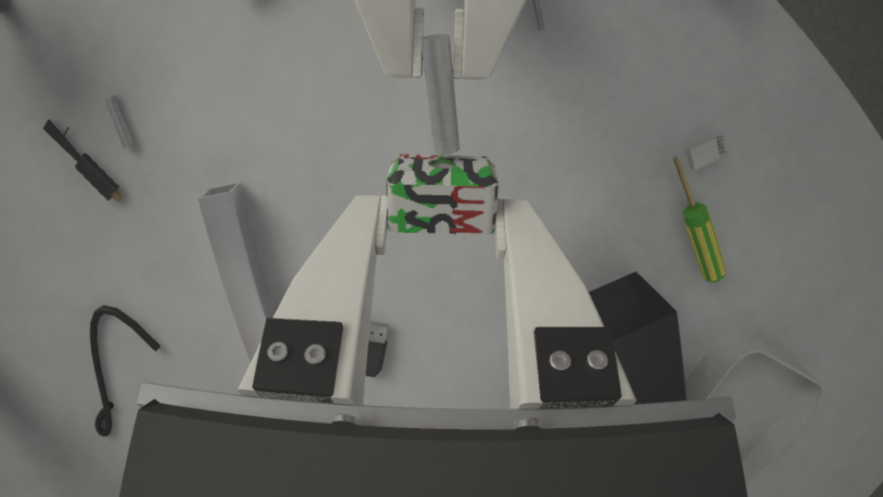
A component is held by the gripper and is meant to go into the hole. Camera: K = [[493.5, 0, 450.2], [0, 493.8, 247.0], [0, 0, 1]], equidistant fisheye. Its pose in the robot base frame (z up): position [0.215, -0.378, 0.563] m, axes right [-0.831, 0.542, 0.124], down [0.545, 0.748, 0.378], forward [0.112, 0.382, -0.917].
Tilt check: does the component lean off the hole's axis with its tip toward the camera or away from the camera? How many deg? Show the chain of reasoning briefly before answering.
If it were straight, the component would be seen about 71° from end-on
It's seen about 67° from end-on
Its tail end leans 71 - 67 = 4° toward the camera, so its tip points away from the camera
=> 4 degrees away
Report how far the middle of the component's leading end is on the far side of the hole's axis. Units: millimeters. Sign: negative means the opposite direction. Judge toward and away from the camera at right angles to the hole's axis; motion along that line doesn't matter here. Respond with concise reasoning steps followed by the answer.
Tip at [446, 149], hole at [442, 162]
Gap along the axis ≈ 3.2 mm
Pushed straight in, it lands at [446, 160]
Its miss has a component of 2.3 px away from the camera
Scale that way ≈ 1.3 px/mm
Offset = 2.3 / 1.3 = 1.8 mm
=> 1.8
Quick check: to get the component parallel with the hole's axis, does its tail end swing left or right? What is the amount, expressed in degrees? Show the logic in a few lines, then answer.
Tip at [446, 149]
30 mm back along its center line: [435, 37]
If it were straight, that would be at [450, 35]
The difference has a component of 15.2 px left
At about 4.14 px/mm, that's 15.2 / 4.14 = 3.7 mm
Its tail end leans asin(3.7 / 30) = 7° that way, so its tip points right
=> 7 degrees right
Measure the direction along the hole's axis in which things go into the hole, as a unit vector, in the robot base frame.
[0.56, 0.82, -0.14]
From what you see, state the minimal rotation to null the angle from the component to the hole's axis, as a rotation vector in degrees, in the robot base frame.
[3, -3, -7]
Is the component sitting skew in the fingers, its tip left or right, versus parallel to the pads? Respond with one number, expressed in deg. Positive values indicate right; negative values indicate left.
7
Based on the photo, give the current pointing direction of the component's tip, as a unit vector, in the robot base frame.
[0.44, 0.88, -0.20]
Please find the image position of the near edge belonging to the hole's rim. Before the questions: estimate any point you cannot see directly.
[442, 167]
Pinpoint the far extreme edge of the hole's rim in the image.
[442, 158]
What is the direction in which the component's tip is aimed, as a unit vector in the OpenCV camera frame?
[0.09, 0.82, 0.57]
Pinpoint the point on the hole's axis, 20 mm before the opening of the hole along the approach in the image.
[444, 88]
